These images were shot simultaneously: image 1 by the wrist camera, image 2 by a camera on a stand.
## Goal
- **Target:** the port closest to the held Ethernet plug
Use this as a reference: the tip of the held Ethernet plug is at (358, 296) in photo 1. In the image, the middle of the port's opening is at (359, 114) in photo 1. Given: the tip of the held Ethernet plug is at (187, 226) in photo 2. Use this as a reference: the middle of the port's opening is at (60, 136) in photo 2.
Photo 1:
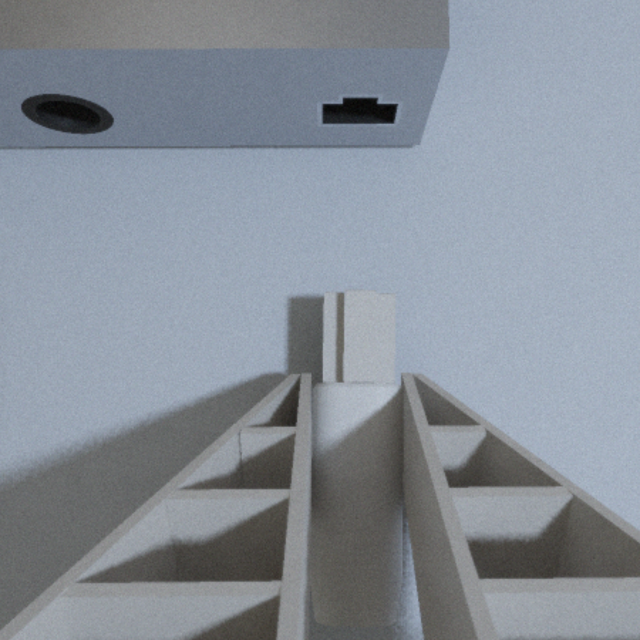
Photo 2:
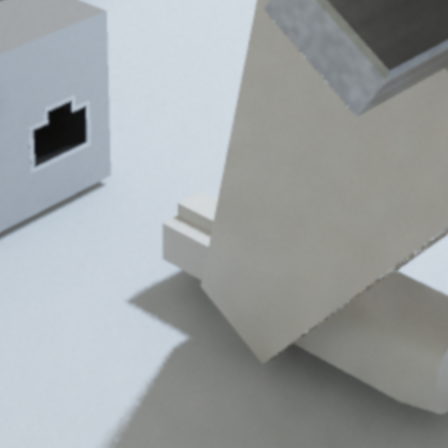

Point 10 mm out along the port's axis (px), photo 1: (359, 173)
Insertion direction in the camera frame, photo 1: [-0.01, -1.00, 0.09]
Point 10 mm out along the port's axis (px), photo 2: (102, 156)
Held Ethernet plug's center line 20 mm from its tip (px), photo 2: (284, 276)
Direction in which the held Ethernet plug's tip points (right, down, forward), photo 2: [-0.72, -0.31, 0.61]
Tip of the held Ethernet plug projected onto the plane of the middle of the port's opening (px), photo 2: (61, 164)
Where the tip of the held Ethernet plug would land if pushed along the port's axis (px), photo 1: (357, 128)

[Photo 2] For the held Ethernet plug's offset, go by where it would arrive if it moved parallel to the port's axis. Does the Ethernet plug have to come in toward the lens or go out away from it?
in

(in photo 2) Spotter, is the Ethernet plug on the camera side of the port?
No

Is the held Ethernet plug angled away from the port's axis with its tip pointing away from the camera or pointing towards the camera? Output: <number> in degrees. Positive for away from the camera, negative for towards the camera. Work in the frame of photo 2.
1

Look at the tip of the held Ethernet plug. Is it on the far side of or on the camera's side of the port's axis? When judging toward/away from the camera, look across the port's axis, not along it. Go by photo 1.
Far side

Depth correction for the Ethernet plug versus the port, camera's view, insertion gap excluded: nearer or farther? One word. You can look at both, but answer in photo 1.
nearer

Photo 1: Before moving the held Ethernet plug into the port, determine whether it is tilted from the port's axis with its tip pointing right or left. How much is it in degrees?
1° right

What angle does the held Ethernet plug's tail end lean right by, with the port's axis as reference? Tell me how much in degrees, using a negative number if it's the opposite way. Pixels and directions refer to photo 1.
-1
